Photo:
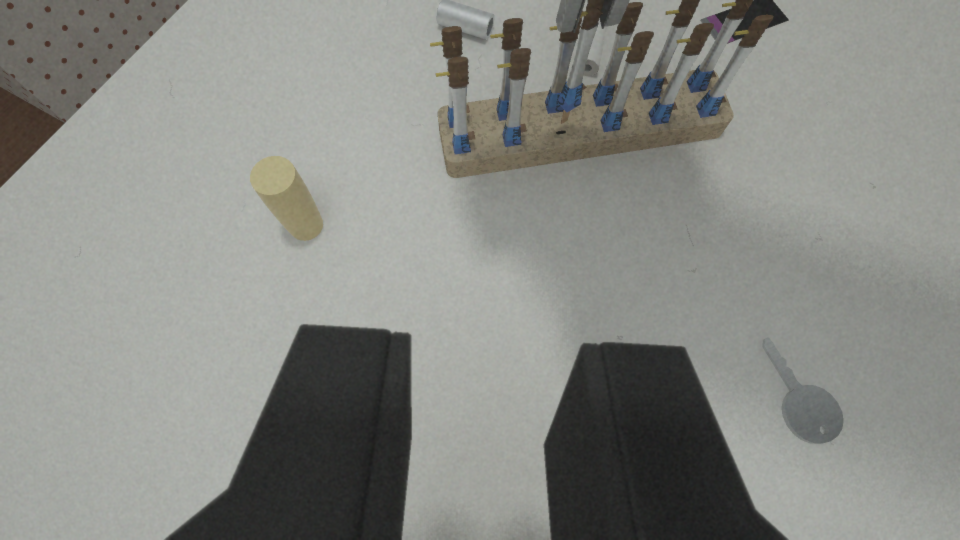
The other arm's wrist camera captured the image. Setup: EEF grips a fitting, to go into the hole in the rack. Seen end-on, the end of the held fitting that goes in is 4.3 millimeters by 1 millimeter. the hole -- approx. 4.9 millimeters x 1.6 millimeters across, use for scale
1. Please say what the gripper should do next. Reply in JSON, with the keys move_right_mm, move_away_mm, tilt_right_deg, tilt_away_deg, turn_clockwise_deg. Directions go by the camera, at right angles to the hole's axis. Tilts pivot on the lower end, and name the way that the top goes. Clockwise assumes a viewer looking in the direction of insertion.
{"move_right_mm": -0.1, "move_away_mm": 0.2, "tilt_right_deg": -1, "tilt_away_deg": -1, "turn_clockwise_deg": 24}
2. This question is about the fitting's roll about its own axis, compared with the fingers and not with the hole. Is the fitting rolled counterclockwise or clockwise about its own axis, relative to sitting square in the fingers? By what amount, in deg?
Hard to tell from this view: somewhere between 11 deg counterclockwise and 45 deg counterclockwise. I'd look again from closer, or from another side.
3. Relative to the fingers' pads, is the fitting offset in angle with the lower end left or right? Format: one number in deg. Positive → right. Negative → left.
-1
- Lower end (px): [564, 121]
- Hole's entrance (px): [561, 132]
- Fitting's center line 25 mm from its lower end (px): [573, 87]
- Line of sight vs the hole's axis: 36 deg
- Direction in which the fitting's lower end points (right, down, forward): [-0.02, 0.37, 0.93]
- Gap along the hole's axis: 9 mm
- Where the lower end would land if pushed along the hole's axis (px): [561, 132]
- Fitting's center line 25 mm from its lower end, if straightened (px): [572, 88]
